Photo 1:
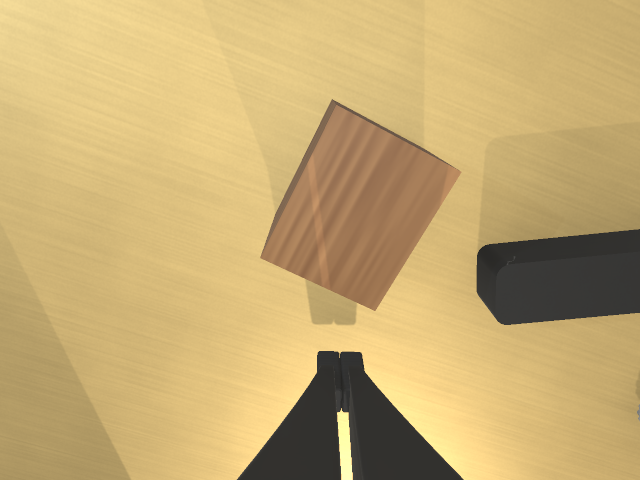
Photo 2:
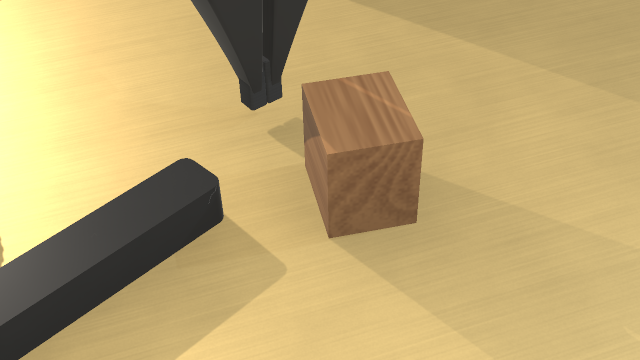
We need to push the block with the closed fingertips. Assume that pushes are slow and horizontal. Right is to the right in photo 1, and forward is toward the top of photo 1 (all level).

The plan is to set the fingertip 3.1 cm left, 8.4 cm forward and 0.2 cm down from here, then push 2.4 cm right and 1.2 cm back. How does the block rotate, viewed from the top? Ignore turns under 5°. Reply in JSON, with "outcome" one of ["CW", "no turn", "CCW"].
{"outcome": "no turn"}
